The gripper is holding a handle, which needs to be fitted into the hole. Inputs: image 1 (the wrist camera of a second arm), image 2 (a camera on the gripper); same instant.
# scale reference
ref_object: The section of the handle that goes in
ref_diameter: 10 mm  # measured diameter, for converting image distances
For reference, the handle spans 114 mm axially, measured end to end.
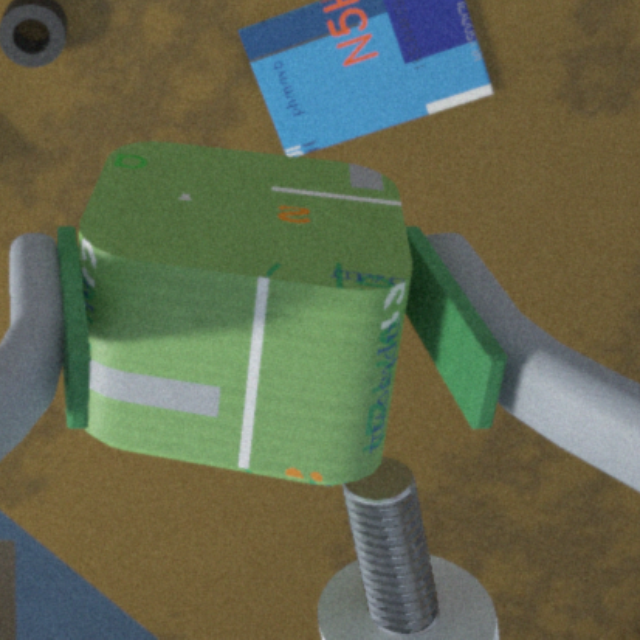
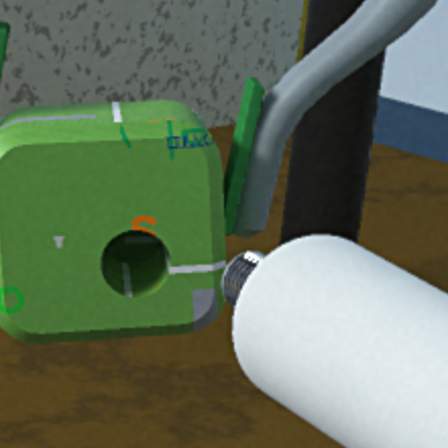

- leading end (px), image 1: (377, 477)
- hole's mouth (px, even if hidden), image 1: (260, 378)
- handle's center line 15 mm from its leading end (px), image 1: (394, 565)
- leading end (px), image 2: (249, 281)
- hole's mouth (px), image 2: (135, 263)
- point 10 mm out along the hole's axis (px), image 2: (137, 279)
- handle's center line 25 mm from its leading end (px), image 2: (318, 323)
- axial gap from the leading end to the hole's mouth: 13.3 mm
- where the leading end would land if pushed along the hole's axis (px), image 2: (240, 261)
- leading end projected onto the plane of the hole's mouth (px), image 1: (390, 396)
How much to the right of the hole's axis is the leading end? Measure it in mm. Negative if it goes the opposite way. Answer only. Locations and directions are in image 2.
16.9
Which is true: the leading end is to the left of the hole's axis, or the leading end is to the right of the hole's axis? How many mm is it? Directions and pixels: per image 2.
16.9 mm right
